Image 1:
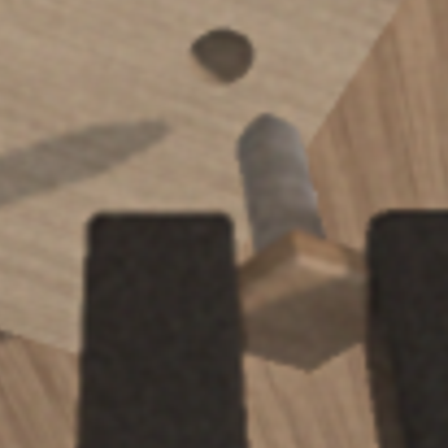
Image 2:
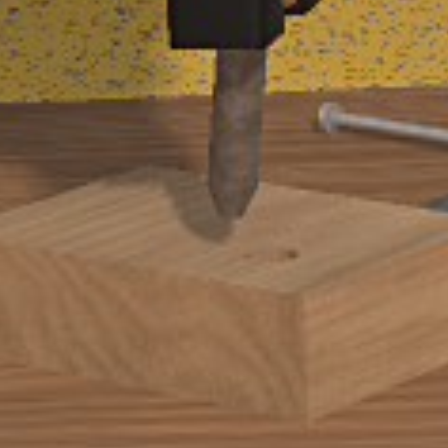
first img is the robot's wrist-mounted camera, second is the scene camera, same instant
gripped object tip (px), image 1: [265, 127]
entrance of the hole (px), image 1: [220, 57]
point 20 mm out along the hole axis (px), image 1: [237, 189]
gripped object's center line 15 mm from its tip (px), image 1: [283, 217]
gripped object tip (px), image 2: [230, 215]
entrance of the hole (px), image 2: [271, 255]
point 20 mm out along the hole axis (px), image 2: [267, 86]
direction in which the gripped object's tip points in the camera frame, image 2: [-0.04, 0.96, 0.27]
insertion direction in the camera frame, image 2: [0.05, 0.97, 0.24]
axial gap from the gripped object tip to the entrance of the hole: 5.6 mm
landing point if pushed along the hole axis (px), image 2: [231, 262]
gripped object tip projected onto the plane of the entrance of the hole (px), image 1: [259, 92]

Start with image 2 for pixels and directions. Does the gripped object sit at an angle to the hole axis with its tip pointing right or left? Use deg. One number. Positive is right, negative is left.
-5

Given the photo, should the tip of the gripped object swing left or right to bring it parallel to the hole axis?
right

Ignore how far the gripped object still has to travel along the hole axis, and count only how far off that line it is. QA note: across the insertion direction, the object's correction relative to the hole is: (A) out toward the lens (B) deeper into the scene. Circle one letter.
B

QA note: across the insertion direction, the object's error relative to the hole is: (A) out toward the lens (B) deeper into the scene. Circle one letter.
A

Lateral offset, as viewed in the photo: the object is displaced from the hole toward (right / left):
Left

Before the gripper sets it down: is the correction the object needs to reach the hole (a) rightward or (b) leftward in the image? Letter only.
a

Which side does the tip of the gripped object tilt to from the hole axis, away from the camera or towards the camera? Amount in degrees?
2° away

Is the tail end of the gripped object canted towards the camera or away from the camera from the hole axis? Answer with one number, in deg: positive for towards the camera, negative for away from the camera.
2
